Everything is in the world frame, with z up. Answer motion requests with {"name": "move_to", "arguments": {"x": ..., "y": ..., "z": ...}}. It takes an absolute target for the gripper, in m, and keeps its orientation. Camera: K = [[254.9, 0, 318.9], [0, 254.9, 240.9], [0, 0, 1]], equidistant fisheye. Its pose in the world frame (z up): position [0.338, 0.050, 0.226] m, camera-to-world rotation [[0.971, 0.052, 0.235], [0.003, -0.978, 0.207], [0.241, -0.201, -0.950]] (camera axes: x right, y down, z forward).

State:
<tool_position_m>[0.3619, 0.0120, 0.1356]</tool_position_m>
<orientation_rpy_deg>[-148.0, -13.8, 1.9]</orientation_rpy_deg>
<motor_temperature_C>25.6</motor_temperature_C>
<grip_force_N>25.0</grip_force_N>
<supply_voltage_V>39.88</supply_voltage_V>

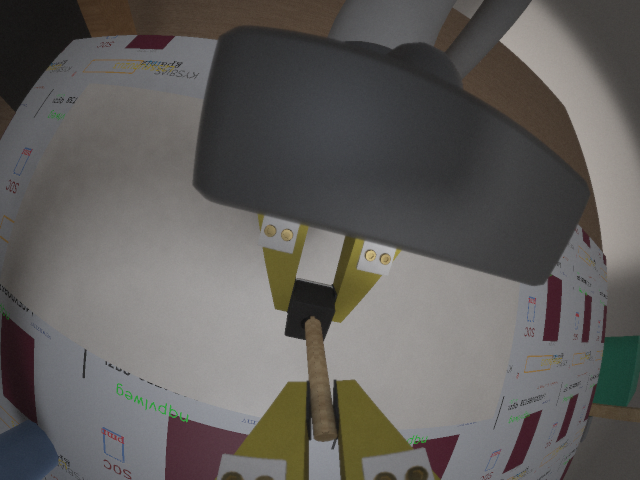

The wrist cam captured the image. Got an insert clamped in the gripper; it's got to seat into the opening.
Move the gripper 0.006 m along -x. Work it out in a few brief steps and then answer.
Now at [0.3619, 0.0120, 0.1356]
Move by [-0.0060, 0.0000, 0.0000]
x: 0.3619 - 0.0060 = 0.3559
y: 0.0120 + 0.0000 = 0.0120
z: 0.1356 + 0.0000 = 0.1356
=> {"name": "move_to", "arguments": {"x": 0.3559, "y": 0.0120, "z": 0.1356}}
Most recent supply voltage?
39.88 V
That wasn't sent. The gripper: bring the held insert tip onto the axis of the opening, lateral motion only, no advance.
{"name": "move_to", "arguments": {"x": 0.3601, "y": 0.0114, "z": 0.1348}}
